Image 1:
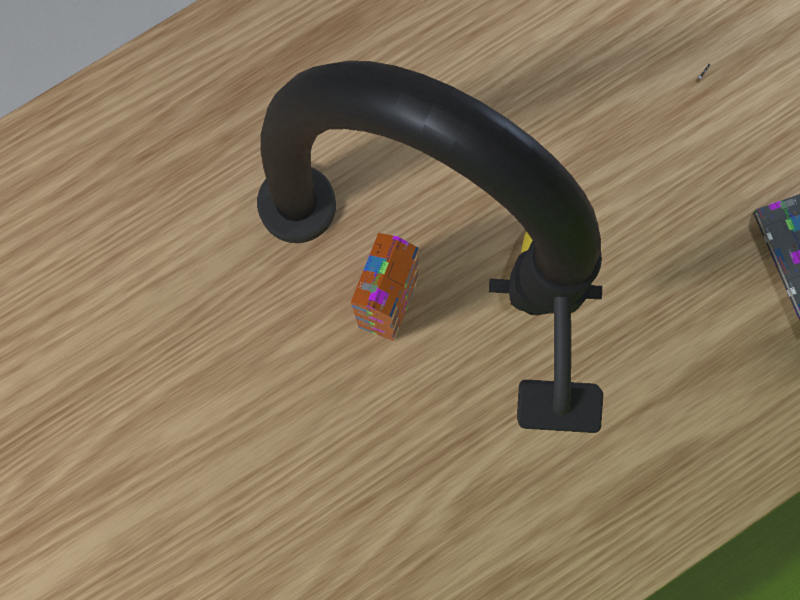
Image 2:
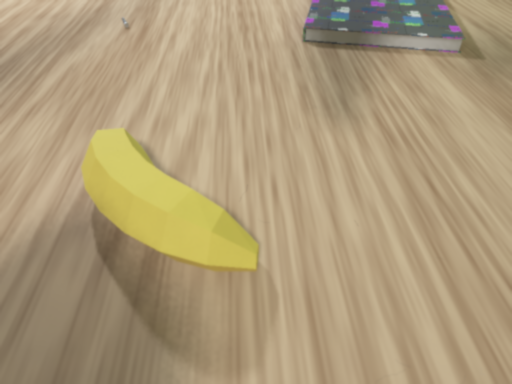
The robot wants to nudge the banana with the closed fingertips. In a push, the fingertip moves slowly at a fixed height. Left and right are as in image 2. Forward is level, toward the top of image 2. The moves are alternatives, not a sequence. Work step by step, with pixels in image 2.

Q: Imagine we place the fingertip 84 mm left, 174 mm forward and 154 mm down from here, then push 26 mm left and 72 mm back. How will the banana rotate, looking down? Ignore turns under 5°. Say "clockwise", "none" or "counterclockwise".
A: Center of mass: (144, 191)
Path: (164, 101) to (87, 167)
Looking along the push, its line passes 41 mm right of the center of mass.
Pushing on the right turns it counterclockwise.
Answer: counterclockwise

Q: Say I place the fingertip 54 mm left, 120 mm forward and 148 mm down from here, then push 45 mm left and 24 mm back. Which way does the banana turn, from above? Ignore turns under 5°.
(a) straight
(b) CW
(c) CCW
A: Center of mass: (144, 191)
Path: (201, 138) to (102, 165)
Looking along the push, its line passes 27 mm right of the center of mass.
Pushing on the right turns it counterclockwise.
Answer: c
